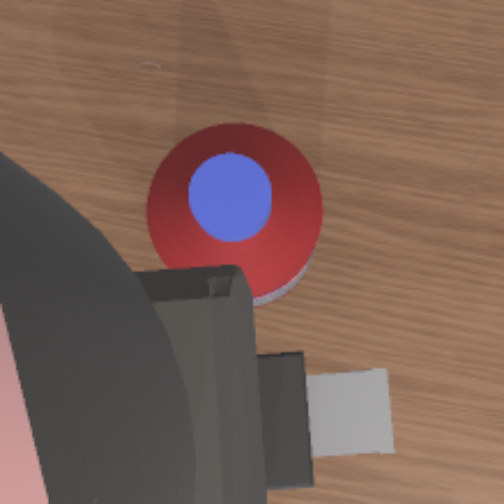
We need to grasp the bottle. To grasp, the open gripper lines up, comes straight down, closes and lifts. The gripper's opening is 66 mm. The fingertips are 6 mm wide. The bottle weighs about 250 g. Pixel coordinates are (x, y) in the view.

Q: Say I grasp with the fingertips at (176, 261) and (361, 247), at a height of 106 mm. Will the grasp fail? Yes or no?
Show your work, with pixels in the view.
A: Way in: clear.
The fingers overlap it by 4 mm from their tips.
They meet a corner or a slope.
That's too steep for friction to hold.
Answer: Yes
